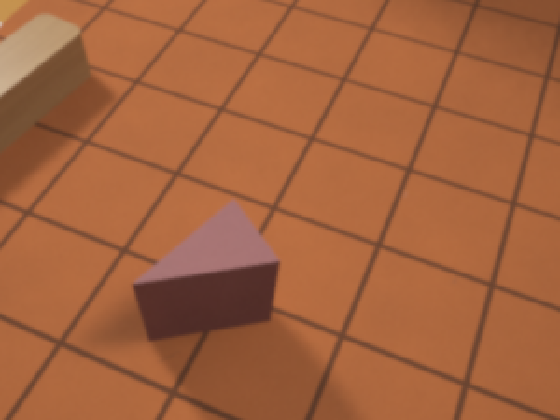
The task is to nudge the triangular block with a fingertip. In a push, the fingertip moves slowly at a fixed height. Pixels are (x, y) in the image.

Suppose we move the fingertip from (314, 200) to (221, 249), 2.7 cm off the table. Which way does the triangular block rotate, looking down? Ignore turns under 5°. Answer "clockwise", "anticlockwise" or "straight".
anticlockwise
